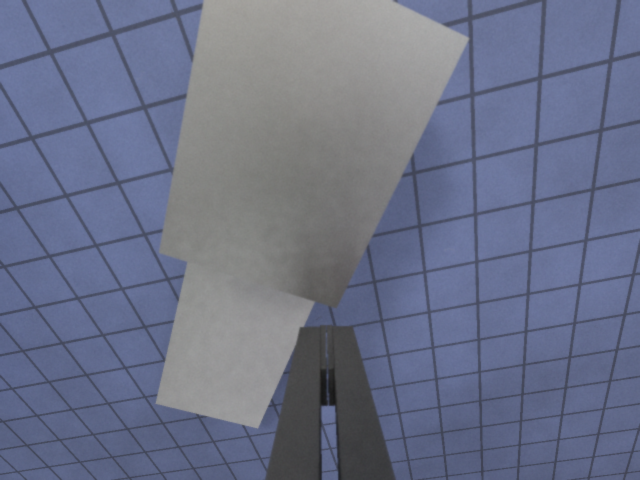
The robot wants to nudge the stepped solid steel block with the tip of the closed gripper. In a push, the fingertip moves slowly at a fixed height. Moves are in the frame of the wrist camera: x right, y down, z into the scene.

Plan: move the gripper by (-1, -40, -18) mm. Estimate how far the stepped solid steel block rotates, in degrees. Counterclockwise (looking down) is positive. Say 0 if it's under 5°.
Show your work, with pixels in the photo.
The push goes from (326, 342) to (324, 219).
In the photo, it goes mostly up.
The center of mass is at (275, 215). Projected to the push's height, it's at (268, 233).
The push's line passes right of the center of mass.
Pushing up, right of the center of mass, turns it counterclockwise.
Answer: 17
